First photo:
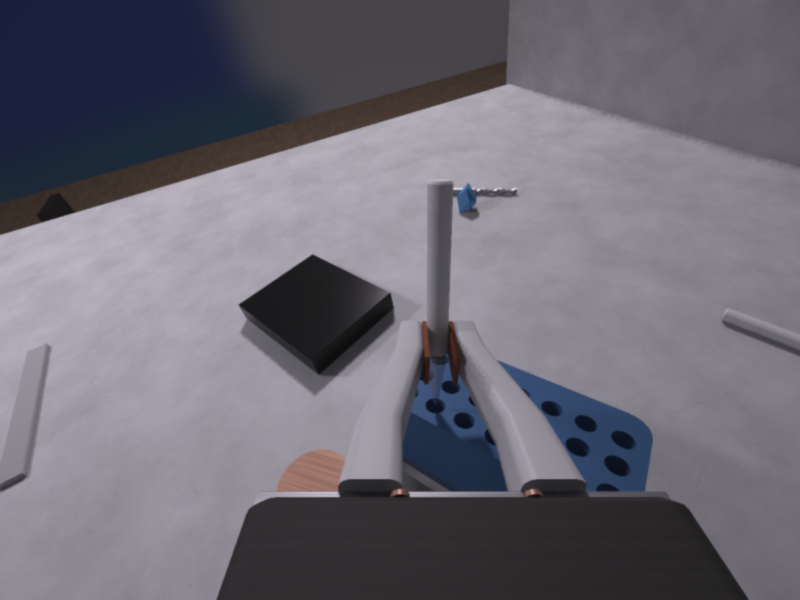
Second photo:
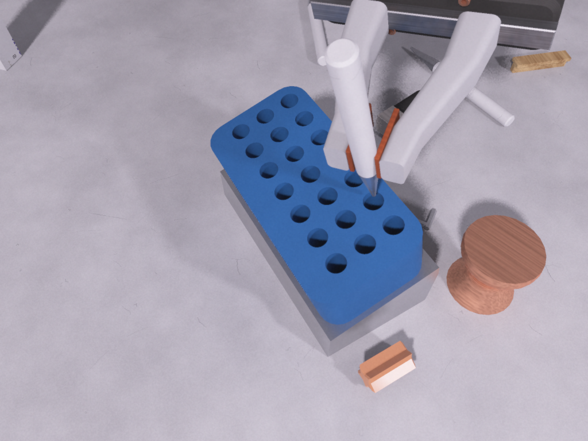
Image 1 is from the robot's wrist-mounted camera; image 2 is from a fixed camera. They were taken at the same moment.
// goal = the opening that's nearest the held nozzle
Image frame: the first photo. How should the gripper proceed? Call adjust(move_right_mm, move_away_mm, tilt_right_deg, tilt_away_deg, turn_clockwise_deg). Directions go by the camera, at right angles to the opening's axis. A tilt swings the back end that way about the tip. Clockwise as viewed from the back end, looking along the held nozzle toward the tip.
adjust(-0.2, 1.5, 2, -6, 0)
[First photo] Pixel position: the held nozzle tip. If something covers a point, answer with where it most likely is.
(435, 403)
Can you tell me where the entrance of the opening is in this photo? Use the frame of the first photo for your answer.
(435, 405)
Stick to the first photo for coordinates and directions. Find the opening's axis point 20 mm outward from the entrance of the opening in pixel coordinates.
(437, 376)
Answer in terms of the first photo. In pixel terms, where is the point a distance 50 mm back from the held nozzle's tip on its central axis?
(437, 314)
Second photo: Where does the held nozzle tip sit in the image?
(373, 194)
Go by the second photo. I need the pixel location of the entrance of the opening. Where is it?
(373, 201)
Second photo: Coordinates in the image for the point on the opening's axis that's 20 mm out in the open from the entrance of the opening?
(370, 180)
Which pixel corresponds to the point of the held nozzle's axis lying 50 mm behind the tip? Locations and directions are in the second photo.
(362, 146)
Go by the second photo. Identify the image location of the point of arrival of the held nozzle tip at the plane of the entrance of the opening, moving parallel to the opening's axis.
(374, 198)
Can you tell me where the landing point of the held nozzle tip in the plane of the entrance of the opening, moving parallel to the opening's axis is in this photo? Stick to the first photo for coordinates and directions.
(435, 408)
